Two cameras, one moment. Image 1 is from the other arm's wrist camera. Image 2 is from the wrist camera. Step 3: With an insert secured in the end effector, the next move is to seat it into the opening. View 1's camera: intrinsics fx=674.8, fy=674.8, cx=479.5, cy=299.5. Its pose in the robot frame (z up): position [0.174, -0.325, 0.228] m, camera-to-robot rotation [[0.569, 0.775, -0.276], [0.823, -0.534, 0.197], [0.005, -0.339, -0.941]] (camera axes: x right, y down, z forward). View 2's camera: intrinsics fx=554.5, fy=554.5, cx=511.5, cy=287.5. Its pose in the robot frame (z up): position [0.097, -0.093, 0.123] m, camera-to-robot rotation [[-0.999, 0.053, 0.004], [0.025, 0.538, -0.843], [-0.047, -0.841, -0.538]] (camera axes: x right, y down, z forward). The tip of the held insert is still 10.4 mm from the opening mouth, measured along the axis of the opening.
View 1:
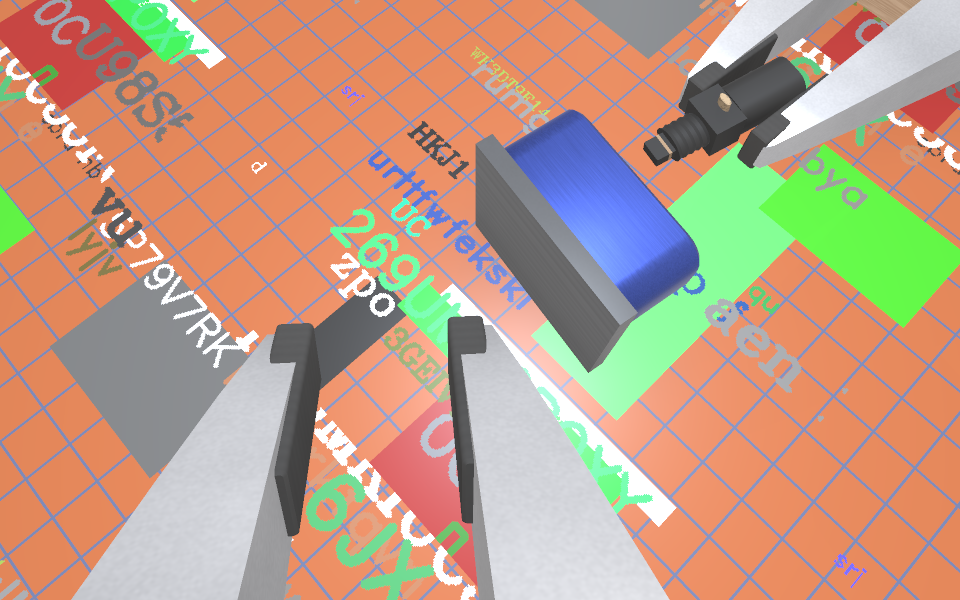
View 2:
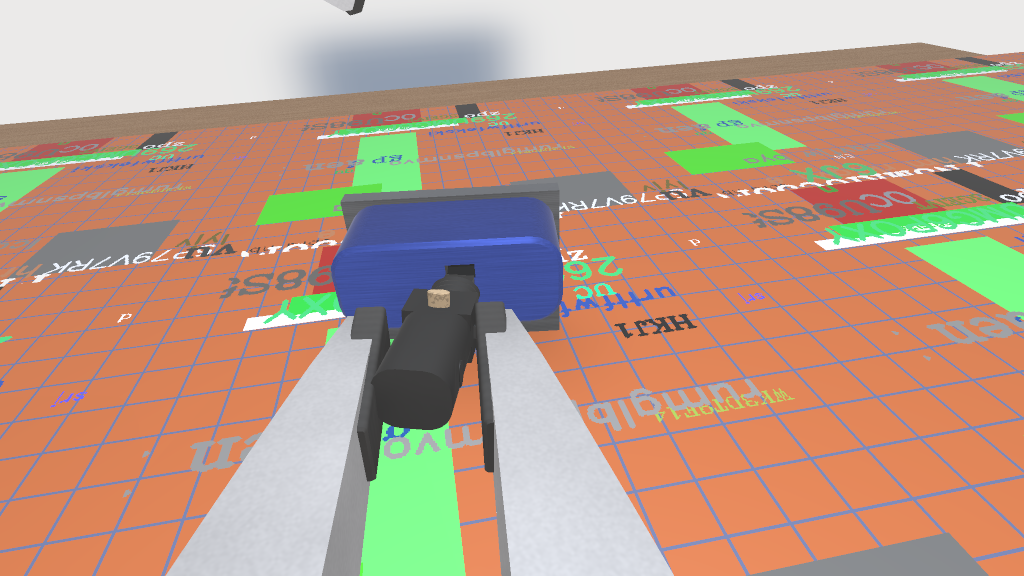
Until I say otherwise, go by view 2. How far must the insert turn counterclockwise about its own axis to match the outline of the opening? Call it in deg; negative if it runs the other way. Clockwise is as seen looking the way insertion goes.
+4
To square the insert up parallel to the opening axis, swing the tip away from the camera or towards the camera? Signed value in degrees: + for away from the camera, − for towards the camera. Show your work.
Tip at (460, 281)
50 mm back along its center line: (411, 399)
If it were straight, that would be at (445, 422)
The difference has a component of 17.6 px towards the camera
At about 3.93 px/mm, that's 17.6 / 3.93 = 4.5 mm
Its tail end leans asin(4.5 / 50) = 5° that way, so its tip points away from the camera
=> -5
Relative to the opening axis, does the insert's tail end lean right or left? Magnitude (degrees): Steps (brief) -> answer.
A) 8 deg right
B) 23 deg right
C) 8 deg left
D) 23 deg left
Tip at (460, 281)
50 mm back along its center line: (411, 399)
If it were straight, that would be at (445, 422)
The difference has a component of 36.5 px left
At about 5.5 px/mm, that's 36.5 / 5.5 = 6.6 mm
Its tail end leans asin(6.6 / 50) = 8° that way, so its tip points right
=> C
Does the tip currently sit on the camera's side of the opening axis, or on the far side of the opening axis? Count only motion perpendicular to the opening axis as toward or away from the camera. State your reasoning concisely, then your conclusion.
View 2: tip at (460, 281), opening at (460, 271)
View 1: tip at (649, 154), opening at (623, 178)
Let g be the gap along the axis, d the offset away from view 2's camera, and s the offset to the right in view 2
s ≈ 0.3 mm
In view 2 it looks 2.4 mm out along the axis: 0.52 g + 0.86 d = 2.4
In view 1 it looks 10.5 mm out along the axis: 0.89 g - 0.39 d - 0.22 s = 10.5
Solving: g = 10.4 mm, d = -3.5 mm
=> camera's side
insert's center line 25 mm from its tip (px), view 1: (719, 117)
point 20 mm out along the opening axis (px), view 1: (672, 147)
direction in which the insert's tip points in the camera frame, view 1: [-0.88, 0.48, -0.06]
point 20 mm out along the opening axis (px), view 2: (455, 312)
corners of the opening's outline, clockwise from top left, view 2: (444, 265), (474, 263), (475, 277), (446, 279)
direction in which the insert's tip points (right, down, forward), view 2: [0.09, -0.44, 0.89]
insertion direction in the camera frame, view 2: [-0.03, -0.54, 0.84]
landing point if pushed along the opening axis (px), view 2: (462, 261)
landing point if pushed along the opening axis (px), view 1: (623, 171)
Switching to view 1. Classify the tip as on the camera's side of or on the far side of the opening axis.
camera's side
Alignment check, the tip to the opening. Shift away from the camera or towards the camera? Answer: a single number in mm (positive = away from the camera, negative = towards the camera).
+2.8
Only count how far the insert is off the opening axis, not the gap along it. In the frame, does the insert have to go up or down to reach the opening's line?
It has to go down in the frame.
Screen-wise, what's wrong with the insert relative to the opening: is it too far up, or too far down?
It's too far up on the screen.
